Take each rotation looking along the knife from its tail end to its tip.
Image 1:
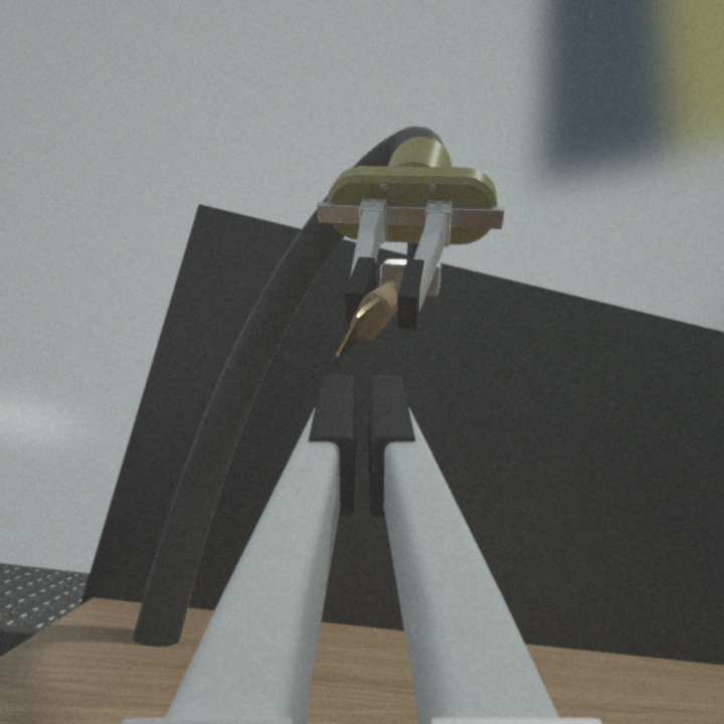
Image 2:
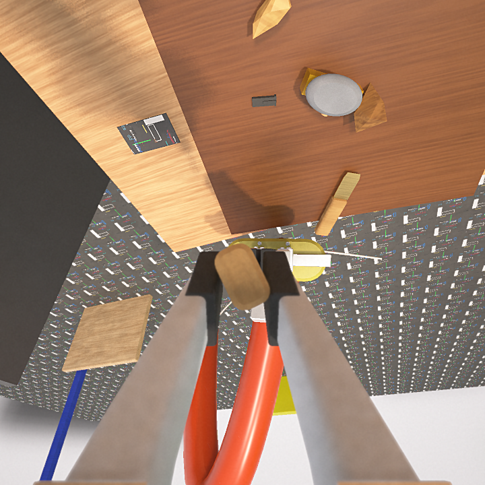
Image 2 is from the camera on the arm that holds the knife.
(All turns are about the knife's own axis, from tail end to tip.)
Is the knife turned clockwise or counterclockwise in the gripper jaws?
Counterclockwise
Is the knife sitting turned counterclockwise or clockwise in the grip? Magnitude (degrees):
26 degrees counterclockwise
